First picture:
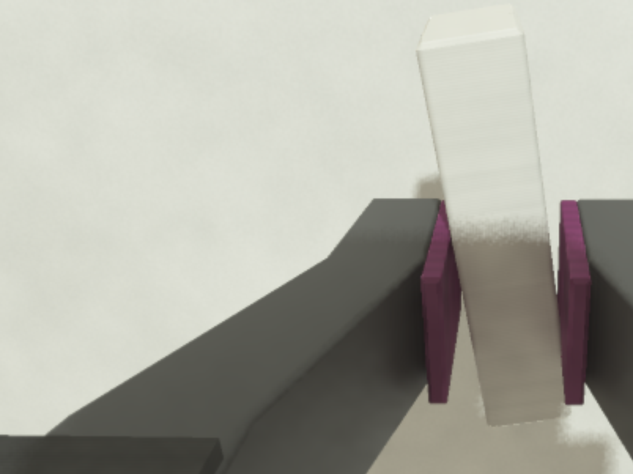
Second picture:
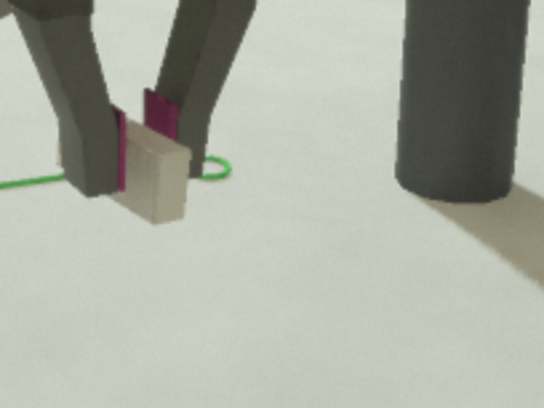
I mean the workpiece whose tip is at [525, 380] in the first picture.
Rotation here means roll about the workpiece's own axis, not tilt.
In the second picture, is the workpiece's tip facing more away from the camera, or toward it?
toward
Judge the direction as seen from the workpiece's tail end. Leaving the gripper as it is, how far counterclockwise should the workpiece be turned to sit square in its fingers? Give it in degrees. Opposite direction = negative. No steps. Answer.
-3.2
